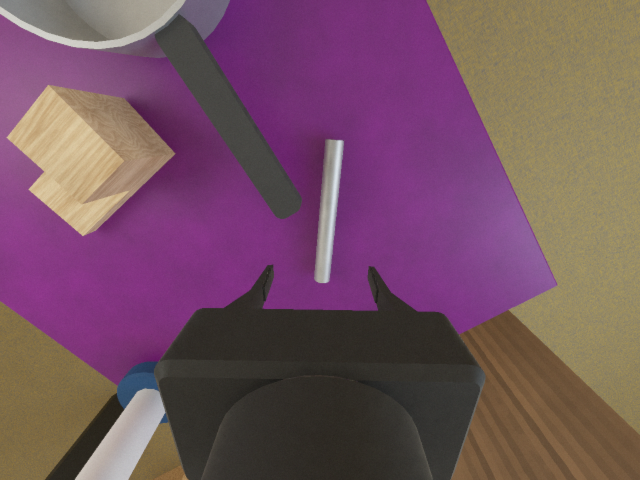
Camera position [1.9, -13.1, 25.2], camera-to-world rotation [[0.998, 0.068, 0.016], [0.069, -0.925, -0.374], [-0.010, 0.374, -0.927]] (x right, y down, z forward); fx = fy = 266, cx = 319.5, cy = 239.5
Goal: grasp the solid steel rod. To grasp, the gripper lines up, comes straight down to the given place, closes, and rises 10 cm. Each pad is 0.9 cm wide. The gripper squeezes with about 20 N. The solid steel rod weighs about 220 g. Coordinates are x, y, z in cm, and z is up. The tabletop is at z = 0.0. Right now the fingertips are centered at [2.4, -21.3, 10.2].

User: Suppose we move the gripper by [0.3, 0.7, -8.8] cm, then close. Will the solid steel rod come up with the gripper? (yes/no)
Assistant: no
